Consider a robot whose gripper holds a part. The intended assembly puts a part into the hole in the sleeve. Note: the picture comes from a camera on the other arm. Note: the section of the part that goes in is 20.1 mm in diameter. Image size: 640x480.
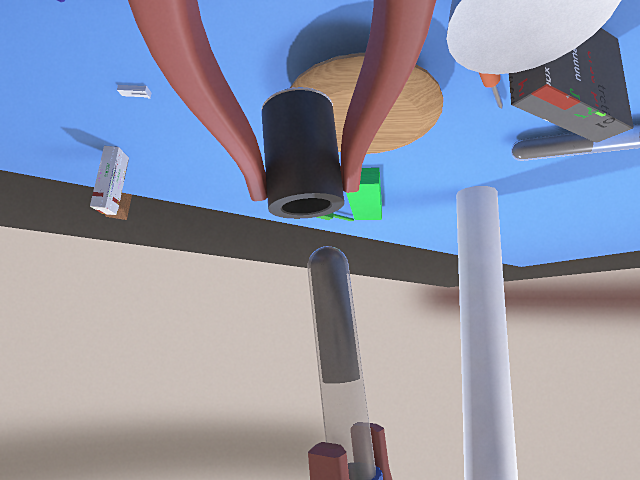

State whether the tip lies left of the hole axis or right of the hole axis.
Right
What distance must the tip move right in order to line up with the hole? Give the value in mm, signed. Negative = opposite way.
-7.2
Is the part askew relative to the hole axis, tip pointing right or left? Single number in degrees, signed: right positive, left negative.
-1
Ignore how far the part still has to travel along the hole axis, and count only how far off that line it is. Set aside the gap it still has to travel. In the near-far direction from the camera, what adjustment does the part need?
Move it nearer the camera.
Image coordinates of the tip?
(325, 247)
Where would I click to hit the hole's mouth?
(306, 207)
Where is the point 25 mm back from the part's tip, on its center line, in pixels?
(331, 298)
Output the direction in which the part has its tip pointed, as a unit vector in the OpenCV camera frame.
[-0.11, -0.97, 0.22]
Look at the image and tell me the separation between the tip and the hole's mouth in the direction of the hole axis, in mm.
18.4 mm
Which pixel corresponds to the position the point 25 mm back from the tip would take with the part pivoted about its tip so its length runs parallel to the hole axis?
(330, 298)
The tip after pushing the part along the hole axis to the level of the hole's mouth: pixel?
(321, 211)
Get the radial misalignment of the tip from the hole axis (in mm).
11.4 mm
